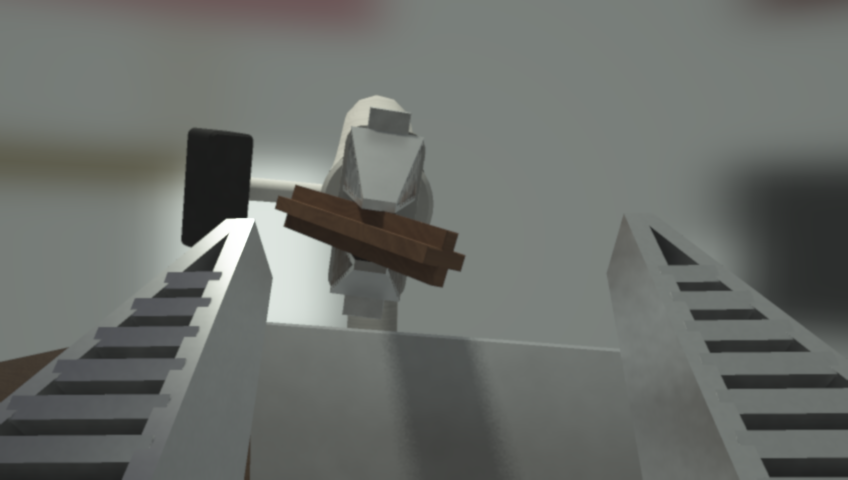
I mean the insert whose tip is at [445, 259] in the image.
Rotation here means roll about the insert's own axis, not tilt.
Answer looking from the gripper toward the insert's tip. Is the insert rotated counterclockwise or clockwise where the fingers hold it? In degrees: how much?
counterclockwise, 11 deg
